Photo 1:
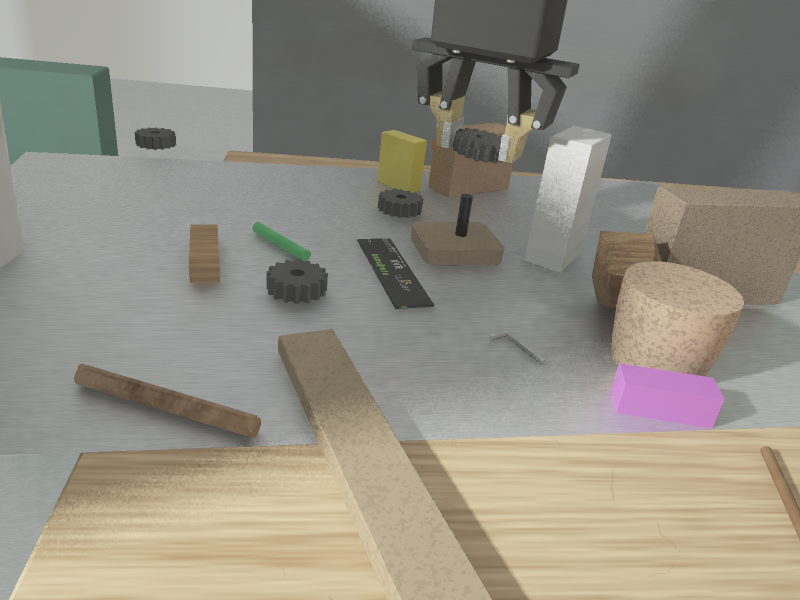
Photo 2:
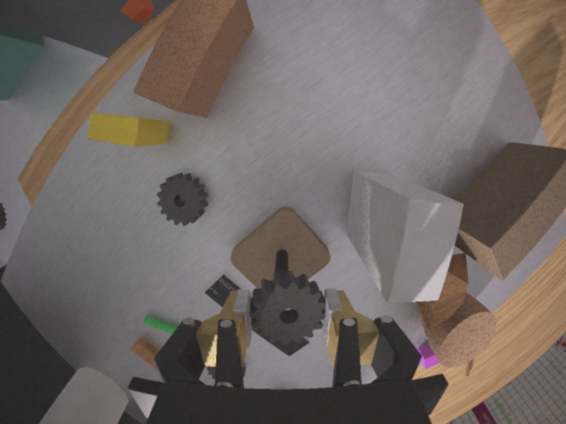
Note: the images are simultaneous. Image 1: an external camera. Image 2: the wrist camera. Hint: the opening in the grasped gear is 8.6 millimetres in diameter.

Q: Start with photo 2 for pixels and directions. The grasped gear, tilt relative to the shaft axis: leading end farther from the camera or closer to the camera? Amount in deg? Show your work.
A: Leading end at (286, 302)
10 mm back along its center line: (288, 315)
If it were straight, that would be at (286, 315)
The difference has a component of 0.1 px closer to the camera
At about 1.74 px/mm, that's 0.1 / 1.74 = 0.1 mm
Its rear end leans asin(0.1 / 10) = 1° that way, so its leading end points farther from the camera
=> Farther, 1°

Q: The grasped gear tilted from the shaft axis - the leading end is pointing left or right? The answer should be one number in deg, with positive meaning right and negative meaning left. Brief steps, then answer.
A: Leading end at (286, 302)
10 mm back along its center line: (288, 315)
If it were straight, that would be at (286, 315)
The difference has a component of 2.0 px right
At about 2.23 px/mm, that's 2.0 / 2.23 = 0.9 mm
Its rear end leans asin(0.9 / 10) = 5° that way, so its leading end points left
=> -5

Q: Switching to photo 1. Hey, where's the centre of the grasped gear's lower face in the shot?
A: (478, 153)

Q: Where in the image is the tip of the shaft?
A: (467, 195)

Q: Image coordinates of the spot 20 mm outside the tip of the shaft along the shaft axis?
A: (471, 167)

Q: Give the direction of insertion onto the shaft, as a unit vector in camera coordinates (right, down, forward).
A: [-0.10, 0.87, 0.48]

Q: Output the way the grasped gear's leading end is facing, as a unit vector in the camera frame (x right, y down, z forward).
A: [-0.18, 0.84, 0.51]

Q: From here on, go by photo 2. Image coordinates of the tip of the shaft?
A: (281, 275)

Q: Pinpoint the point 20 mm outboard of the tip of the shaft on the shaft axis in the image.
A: (281, 293)

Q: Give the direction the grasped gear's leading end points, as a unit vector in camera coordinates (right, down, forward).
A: [-0.08, -0.26, 0.96]

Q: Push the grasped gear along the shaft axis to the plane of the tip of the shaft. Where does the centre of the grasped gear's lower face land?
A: (286, 273)

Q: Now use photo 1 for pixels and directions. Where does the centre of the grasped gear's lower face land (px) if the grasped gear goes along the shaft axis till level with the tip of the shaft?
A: (471, 196)

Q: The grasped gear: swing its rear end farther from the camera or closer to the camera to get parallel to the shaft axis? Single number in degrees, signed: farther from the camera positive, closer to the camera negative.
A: 2
